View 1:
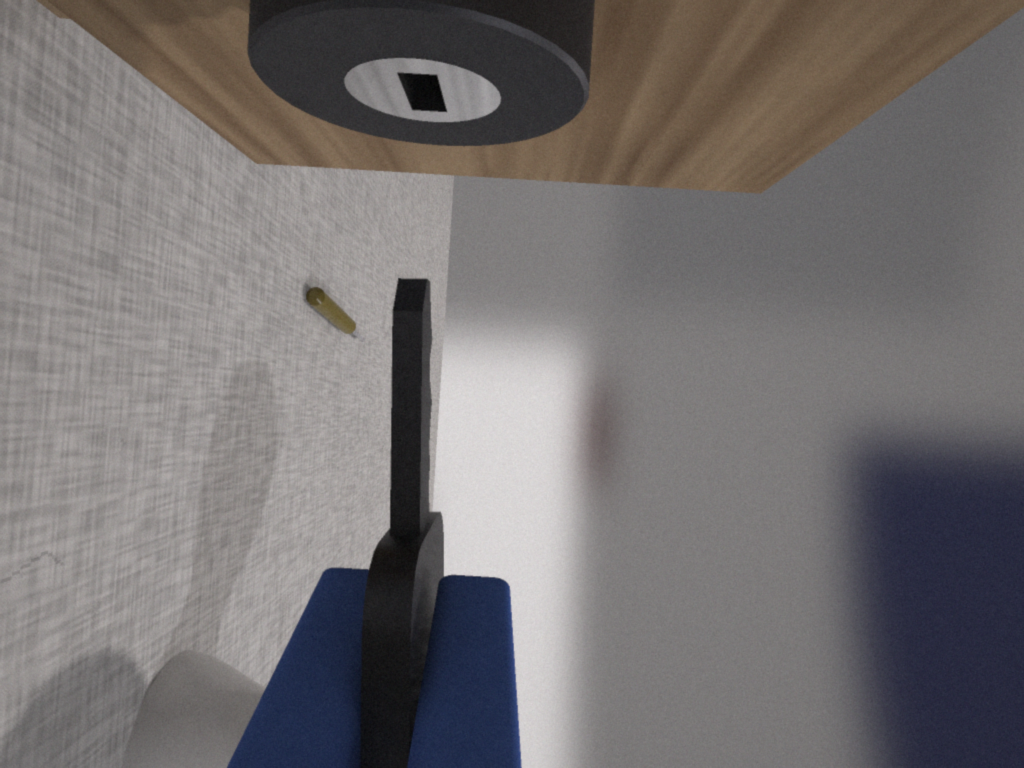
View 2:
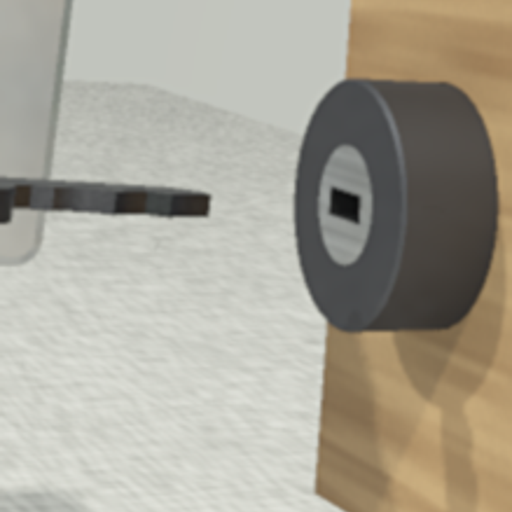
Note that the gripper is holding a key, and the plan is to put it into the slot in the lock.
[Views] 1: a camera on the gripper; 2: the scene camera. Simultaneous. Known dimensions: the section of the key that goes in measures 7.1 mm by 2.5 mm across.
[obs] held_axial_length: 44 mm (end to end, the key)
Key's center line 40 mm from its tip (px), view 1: (408,736)
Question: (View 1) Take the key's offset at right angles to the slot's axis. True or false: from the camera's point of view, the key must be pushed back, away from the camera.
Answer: False
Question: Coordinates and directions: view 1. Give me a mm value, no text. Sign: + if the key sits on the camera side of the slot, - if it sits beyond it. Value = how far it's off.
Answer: -1
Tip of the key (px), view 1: (414,280)
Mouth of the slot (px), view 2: (345,205)
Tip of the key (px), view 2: (206,204)
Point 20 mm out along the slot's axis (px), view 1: (410,328)
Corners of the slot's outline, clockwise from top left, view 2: (331,185), (362,195), (359,225), (328,214)
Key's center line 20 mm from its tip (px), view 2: (8,193)
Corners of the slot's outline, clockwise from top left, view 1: (396,71), (437,74), (447,111), (412,109)
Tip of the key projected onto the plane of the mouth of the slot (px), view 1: (425,96)
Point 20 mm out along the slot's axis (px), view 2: (164,203)
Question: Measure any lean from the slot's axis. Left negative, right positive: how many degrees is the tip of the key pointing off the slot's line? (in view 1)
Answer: -2.5°
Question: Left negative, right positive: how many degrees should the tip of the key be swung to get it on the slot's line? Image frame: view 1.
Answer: 2.5°
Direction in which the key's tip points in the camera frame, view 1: [0.02, -1.00, -0.02]
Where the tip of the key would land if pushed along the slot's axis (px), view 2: (347,205)
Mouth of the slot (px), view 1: (423,93)
